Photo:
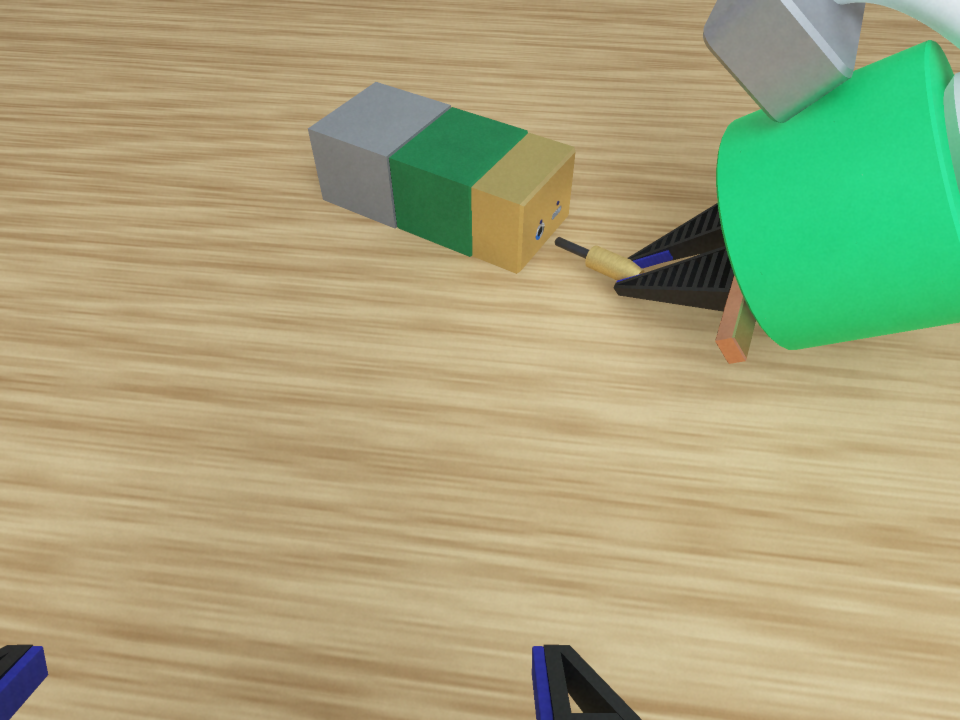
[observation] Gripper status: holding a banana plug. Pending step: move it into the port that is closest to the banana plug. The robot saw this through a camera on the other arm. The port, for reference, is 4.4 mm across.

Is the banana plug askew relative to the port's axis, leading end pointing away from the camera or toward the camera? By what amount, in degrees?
away, 11°
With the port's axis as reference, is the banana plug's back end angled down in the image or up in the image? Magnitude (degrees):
down, 3°
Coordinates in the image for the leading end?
(556, 240)
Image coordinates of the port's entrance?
(540, 231)
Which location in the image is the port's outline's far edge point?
(541, 232)
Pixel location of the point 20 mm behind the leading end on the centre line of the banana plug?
(596, 258)
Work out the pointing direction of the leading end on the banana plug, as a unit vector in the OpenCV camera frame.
[-0.75, -0.44, 0.50]
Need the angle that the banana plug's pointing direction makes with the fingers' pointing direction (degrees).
37°
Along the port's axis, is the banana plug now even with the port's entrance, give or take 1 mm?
no
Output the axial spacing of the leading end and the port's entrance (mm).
8.4 mm
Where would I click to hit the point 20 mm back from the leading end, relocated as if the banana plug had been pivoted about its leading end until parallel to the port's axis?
(600, 256)
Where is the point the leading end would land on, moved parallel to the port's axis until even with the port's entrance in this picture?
(538, 234)
